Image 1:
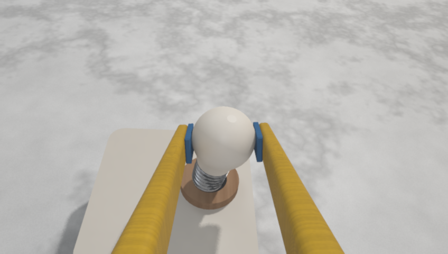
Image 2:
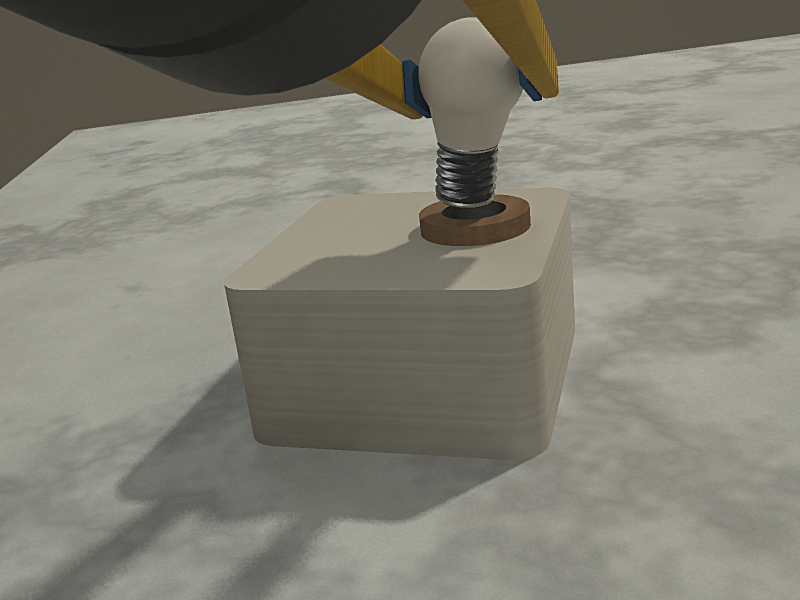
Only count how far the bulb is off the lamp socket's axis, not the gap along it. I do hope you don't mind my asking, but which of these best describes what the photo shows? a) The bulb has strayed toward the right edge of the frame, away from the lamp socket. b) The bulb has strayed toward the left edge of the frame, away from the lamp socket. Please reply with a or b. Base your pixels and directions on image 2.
b

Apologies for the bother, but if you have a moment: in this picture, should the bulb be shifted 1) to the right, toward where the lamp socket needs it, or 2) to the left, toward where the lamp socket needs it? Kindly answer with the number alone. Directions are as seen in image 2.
1

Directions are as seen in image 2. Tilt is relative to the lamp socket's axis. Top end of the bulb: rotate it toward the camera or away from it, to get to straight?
Away

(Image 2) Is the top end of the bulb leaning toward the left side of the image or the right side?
Right side

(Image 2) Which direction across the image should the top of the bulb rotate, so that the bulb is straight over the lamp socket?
Left

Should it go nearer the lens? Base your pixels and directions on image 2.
No
